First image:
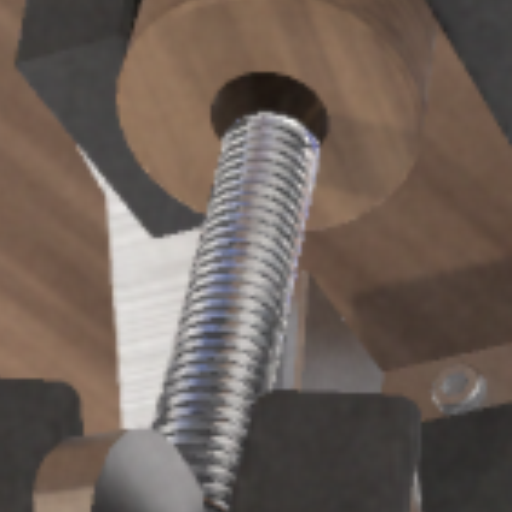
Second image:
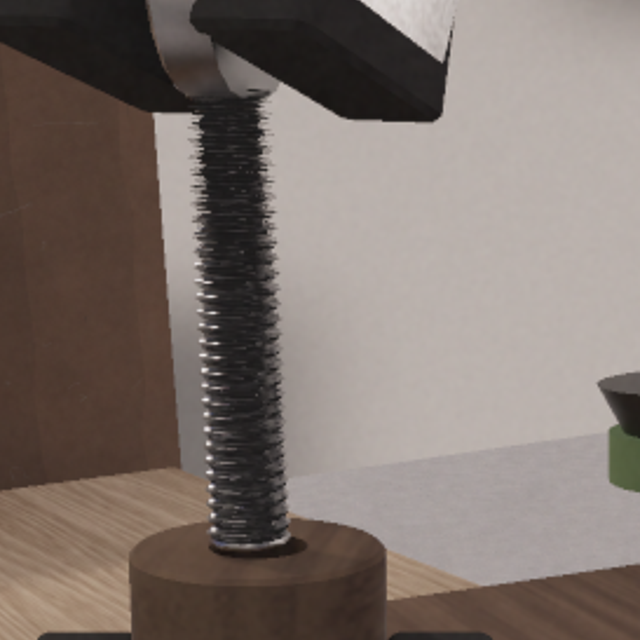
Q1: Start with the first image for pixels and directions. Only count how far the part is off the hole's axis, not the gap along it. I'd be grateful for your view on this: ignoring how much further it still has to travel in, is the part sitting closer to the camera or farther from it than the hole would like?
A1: farther
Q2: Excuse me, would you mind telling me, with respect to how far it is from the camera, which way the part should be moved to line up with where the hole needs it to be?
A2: Nearer the camera
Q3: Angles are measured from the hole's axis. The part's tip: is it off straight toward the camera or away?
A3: Toward, by 2°.
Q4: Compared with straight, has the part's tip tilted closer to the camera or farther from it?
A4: Closer to the camera.
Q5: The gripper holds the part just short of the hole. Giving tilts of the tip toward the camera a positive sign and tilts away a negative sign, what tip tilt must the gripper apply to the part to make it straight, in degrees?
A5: -2°
